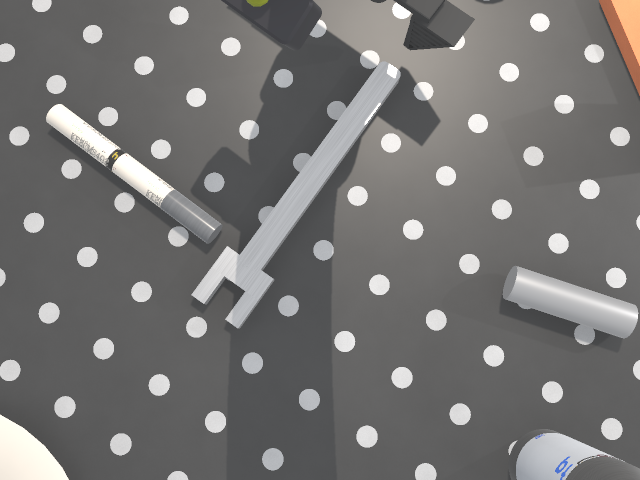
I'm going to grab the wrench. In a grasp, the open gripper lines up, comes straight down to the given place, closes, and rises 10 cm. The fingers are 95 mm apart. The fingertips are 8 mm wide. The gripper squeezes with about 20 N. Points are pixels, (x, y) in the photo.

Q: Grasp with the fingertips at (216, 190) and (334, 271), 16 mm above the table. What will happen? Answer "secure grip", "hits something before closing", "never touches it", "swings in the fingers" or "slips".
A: never touches it
